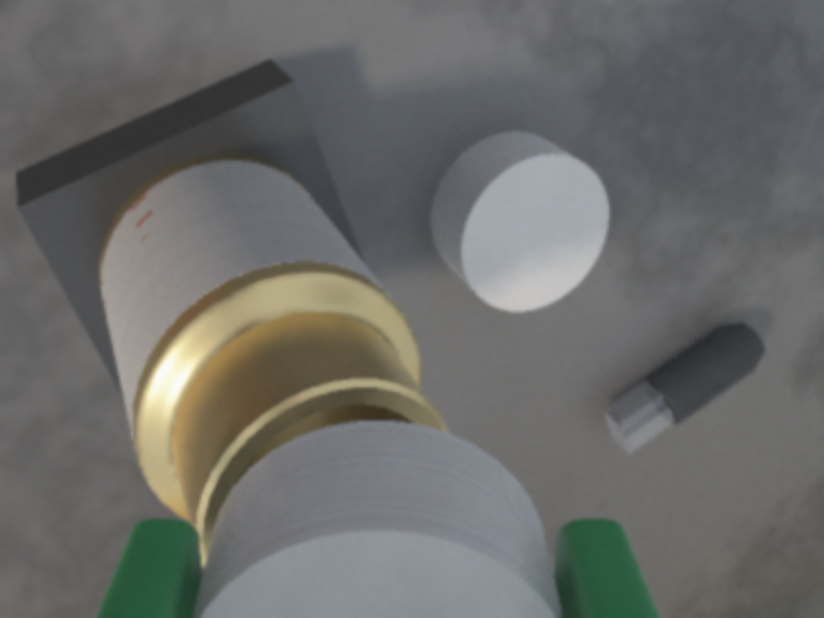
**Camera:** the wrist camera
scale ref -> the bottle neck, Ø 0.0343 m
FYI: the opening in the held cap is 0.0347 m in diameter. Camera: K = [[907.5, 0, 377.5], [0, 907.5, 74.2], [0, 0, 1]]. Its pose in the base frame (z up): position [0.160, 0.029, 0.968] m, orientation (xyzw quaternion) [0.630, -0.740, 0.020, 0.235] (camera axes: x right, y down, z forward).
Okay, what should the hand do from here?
Swing the held cap's back end 20° right and 9° farther from the camera, pivoting on its leading end. Shift the held cap 1.6 mm left and 0.8 mm farther from the camera. Then guide it straight on.
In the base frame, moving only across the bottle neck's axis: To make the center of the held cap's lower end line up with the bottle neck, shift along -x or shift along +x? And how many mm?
1.1 mm -x
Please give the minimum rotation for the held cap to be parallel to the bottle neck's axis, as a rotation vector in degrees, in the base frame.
[22, -3, 0]
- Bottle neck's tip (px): (333, 503)
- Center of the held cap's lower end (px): (378, 562)
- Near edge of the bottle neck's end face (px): (286, 409)
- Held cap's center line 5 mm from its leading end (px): (378, 598)
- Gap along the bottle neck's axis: 11.9 mm
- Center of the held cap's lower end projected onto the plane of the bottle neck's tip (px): (342, 492)
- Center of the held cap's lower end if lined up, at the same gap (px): (367, 574)
